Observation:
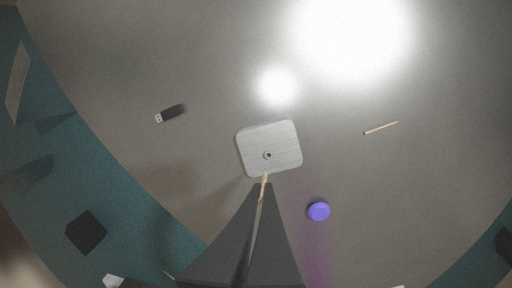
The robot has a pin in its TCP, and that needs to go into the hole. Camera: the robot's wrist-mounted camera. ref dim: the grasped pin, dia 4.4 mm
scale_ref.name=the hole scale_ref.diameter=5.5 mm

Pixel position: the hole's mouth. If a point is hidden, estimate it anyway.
(268, 155)
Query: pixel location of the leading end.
(265, 174)
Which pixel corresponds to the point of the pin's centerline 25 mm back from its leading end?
(263, 185)
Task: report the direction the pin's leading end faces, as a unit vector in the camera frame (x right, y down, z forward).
[0.10, -0.26, 0.96]
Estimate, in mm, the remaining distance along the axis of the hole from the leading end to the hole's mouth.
Can't tell exactly at this size: about 35 to 63 mm. A closer look would help.
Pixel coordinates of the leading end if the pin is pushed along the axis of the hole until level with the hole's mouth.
(268, 155)
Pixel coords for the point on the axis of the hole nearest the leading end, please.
(266, 173)
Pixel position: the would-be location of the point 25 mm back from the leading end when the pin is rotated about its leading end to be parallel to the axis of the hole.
(263, 185)
